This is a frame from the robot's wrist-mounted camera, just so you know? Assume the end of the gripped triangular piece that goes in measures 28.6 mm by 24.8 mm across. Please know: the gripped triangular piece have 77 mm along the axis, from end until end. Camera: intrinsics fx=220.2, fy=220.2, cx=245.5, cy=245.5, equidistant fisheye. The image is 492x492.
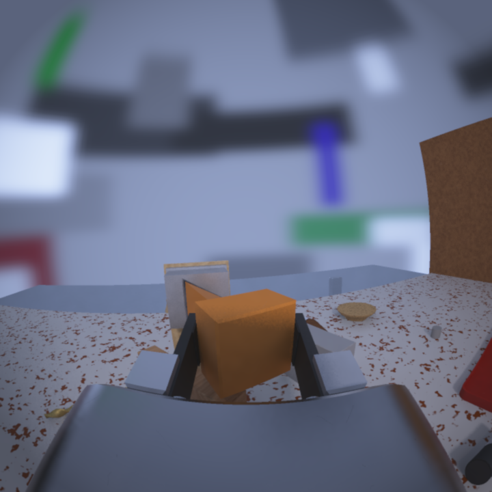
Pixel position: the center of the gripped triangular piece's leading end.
(197, 299)
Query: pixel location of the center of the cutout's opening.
(198, 301)
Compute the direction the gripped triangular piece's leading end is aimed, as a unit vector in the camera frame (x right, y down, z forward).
[-0.52, -0.08, 0.85]
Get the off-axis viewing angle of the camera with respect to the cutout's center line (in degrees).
17 degrees
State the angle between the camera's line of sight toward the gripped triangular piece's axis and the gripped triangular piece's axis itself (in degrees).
26 degrees
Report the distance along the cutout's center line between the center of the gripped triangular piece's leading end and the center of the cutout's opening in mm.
Hard to tell at this size: about 8 to 26 mm. A closer look would settle it.
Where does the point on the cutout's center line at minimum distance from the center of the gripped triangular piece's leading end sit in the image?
(198, 306)
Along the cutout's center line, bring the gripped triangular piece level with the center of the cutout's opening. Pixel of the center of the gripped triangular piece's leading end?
(197, 294)
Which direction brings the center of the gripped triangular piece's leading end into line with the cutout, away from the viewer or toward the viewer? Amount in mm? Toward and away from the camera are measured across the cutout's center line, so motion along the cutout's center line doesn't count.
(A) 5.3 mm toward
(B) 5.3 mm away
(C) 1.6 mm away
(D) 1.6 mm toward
B
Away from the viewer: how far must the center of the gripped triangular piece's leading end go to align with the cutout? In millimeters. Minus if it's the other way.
5.3
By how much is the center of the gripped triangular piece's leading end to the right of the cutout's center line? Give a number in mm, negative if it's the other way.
-0.4
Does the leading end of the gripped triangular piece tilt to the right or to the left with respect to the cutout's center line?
Left
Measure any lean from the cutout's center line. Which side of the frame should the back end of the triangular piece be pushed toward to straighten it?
Left
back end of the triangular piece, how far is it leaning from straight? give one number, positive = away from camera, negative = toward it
+2°
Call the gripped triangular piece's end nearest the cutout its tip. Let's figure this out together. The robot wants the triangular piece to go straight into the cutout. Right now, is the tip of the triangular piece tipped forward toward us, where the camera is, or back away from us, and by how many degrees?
Forward toward us, 2 degrees.
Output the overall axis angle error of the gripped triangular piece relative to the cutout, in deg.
19 degrees
